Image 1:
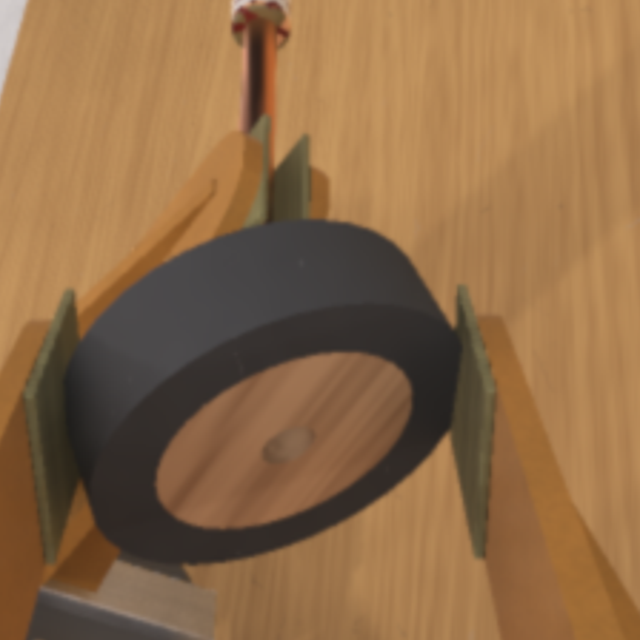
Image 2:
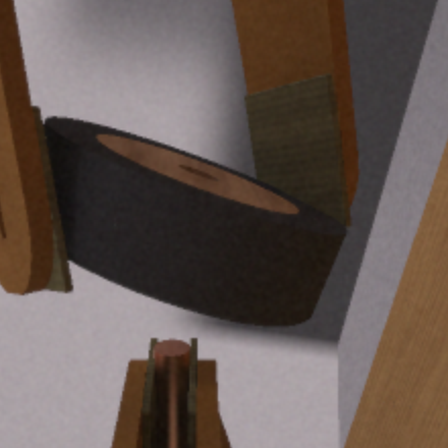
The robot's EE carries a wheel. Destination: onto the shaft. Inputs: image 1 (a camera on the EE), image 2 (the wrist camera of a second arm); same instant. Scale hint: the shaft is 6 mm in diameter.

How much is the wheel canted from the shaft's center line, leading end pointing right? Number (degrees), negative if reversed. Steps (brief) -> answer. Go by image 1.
Leading end at [247, 355]
10 mm back along its center line: [274, 415]
If it were straight, that would be at [244, 416]
The difference has a component of 29.8 px right
At about 8.12 px/mm, that's 29.8 / 8.12 = 3.7 mm
Its tail end leans asin(3.7 / 10) = 22° that way, so its leading end points left
=> -22
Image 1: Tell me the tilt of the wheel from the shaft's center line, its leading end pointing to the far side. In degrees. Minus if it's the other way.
-3
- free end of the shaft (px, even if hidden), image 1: [250, 281]
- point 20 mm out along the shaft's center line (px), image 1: [245, 392]
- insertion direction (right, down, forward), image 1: [-0.01, -0.65, 0.76]
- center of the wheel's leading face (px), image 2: [166, 260]
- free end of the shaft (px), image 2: [172, 347]
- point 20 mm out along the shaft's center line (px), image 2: [170, 232]
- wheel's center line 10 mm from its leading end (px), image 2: [188, 201]
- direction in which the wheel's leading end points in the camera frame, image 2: [-0.35, 0.91, 0.24]
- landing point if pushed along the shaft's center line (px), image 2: [168, 344]
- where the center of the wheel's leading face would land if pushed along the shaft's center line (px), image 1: [250, 275]
